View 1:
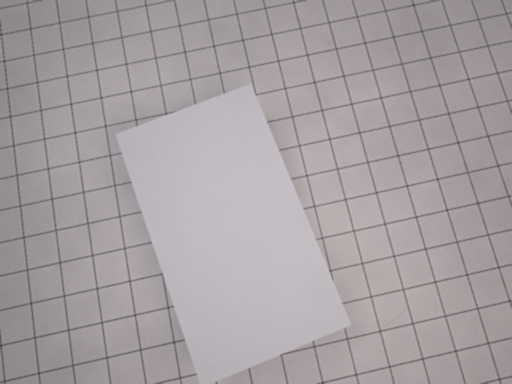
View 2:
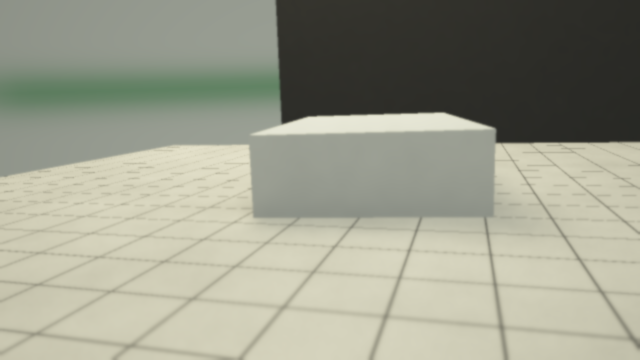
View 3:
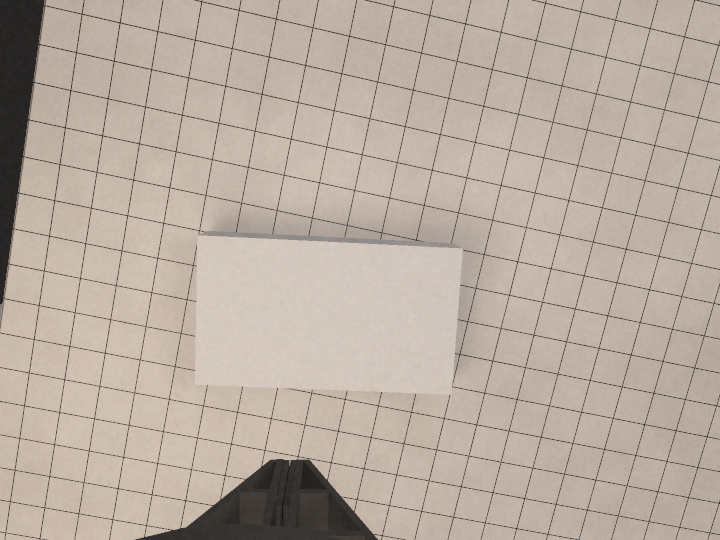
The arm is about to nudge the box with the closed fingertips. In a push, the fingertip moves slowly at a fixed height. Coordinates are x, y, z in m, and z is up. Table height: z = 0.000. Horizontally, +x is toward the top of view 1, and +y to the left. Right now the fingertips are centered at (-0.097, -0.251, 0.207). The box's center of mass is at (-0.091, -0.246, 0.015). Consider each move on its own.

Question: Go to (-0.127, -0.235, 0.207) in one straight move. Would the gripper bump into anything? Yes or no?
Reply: No

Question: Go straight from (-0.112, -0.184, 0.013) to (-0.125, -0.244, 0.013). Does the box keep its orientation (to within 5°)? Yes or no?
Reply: No

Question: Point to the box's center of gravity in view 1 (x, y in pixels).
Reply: (230, 225)

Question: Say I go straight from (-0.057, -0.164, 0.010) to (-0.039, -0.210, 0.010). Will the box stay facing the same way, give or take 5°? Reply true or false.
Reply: false

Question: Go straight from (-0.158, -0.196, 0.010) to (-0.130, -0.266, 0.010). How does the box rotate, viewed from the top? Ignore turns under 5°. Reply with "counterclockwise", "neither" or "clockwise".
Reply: counterclockwise

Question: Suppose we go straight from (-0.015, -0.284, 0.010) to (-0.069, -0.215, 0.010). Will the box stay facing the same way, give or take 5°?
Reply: No
